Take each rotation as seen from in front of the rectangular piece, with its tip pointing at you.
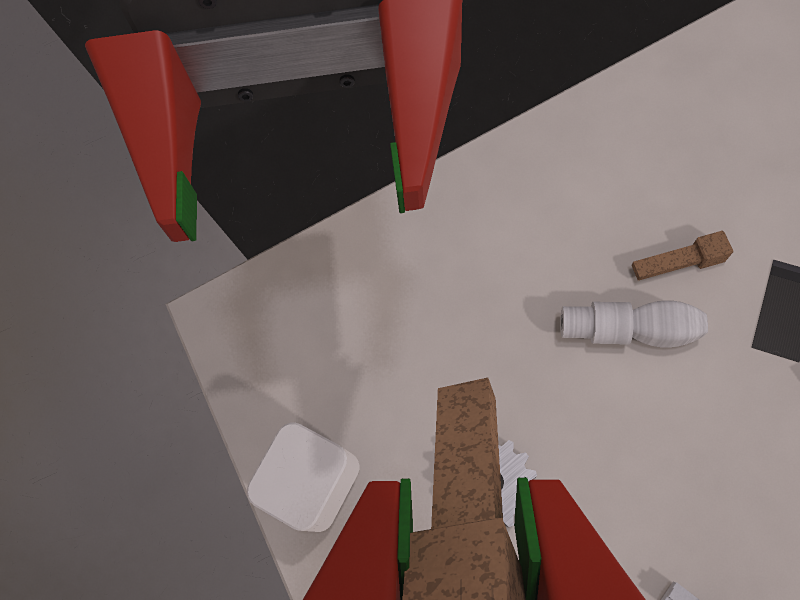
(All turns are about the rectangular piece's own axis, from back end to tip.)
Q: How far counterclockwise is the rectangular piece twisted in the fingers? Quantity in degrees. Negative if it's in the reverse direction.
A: -16.7
